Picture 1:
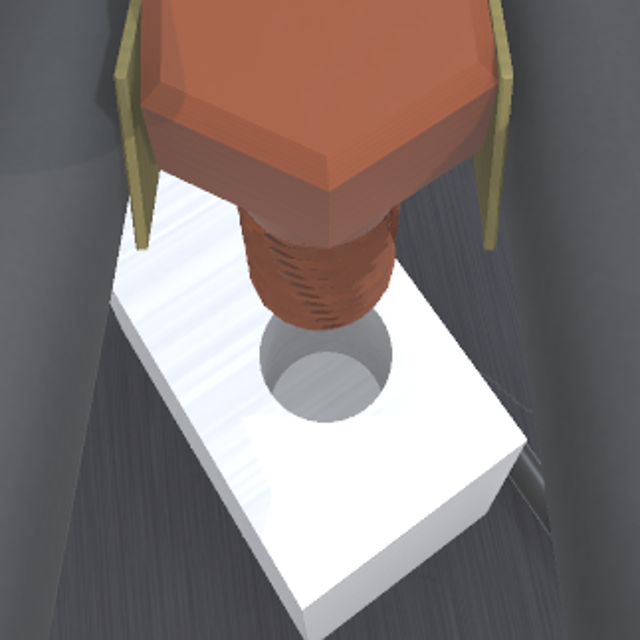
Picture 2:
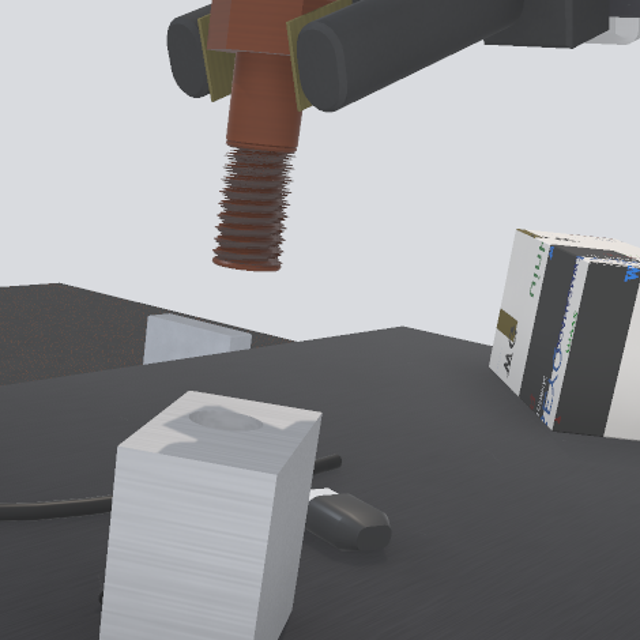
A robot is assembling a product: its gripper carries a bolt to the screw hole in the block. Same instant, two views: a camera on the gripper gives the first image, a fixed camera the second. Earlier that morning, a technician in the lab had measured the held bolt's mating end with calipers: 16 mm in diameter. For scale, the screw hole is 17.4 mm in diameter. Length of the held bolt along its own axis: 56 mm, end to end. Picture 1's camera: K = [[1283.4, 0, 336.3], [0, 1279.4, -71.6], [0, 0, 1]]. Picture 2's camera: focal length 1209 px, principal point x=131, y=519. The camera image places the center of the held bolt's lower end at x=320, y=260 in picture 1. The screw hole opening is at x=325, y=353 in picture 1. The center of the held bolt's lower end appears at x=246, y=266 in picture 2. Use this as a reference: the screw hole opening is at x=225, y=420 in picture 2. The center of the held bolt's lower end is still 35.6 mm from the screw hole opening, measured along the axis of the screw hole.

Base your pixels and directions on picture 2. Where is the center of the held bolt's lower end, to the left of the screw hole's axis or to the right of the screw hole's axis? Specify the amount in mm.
right, 0.2 mm
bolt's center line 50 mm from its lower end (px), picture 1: x=315, y=36
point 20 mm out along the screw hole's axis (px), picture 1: x=324, y=306
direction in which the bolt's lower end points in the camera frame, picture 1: [0.00, 0.55, 0.83]
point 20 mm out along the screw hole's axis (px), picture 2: x=236, y=335
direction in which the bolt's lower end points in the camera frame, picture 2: [-0.10, 0.94, 0.33]
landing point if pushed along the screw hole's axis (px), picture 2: x=226, y=420
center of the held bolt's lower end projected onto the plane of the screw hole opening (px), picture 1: x=323, y=352
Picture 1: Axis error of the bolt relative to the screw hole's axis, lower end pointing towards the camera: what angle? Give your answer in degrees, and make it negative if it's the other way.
-0.1
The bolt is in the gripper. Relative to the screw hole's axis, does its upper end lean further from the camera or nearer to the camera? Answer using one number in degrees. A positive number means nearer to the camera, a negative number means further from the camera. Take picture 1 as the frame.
0.1
